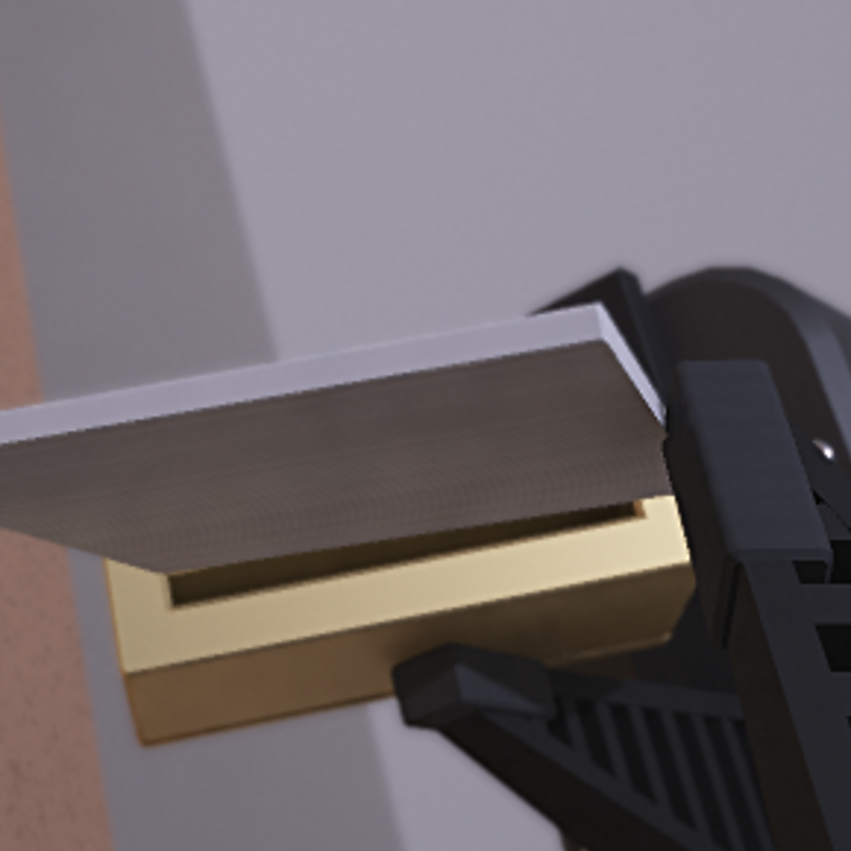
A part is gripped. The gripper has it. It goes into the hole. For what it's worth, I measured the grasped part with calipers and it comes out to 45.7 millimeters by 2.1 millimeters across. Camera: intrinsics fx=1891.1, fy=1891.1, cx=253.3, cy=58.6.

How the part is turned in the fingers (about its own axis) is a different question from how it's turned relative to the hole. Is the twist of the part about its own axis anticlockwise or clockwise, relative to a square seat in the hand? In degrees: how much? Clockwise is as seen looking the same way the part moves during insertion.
Anticlockwise, 6°

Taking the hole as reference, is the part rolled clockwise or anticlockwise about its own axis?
Clockwise

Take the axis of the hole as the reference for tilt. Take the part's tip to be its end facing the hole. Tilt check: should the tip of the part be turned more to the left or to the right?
left

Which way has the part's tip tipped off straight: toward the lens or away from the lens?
Away from the lens, by 16°.

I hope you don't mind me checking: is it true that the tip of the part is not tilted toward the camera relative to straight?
Yes

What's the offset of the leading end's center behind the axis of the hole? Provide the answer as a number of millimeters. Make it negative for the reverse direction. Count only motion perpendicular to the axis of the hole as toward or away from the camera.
-9

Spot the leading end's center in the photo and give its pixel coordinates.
x=420, y=521

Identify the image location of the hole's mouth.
x=404, y=543

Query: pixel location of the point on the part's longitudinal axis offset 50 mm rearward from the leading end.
x=227, y=411

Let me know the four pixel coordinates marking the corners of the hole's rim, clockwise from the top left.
x=166, y=573, x=629, y=484, x=638, y=513, x=171, y=604

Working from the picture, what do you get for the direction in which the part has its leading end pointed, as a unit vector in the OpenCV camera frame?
[0.30, 0.34, 0.89]

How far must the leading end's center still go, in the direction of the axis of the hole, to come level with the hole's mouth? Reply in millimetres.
31 mm
